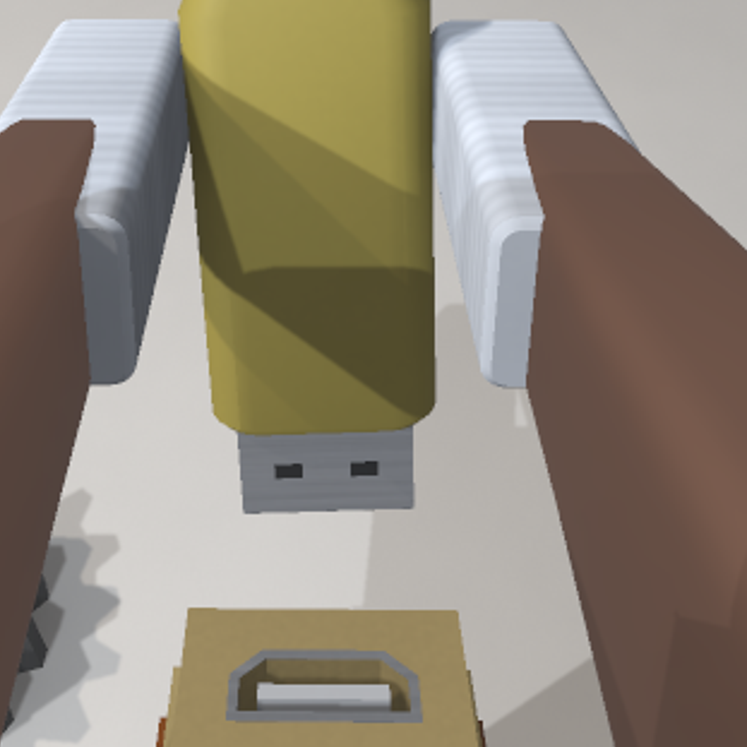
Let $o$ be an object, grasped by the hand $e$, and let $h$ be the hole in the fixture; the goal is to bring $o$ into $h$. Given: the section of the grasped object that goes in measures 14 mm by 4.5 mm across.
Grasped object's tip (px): (328, 494)
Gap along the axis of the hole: 15.2 mm
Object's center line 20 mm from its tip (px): (317, 283)
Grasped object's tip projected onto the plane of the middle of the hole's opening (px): (326, 627)

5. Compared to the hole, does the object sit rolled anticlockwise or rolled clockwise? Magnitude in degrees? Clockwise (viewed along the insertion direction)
0°
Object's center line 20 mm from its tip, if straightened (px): (331, 292)

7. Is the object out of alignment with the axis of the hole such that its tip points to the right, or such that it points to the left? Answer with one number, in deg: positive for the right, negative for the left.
3

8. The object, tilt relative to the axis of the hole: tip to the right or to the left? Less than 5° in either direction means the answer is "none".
none

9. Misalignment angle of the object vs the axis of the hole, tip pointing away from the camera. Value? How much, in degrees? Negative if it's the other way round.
-4

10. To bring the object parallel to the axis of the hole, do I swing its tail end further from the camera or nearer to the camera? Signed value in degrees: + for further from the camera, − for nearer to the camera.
-4

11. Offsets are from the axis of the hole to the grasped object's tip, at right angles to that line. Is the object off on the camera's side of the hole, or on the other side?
the other side

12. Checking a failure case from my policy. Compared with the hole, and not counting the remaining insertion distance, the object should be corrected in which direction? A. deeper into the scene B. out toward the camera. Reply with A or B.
B
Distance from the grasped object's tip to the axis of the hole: 5.6 mm
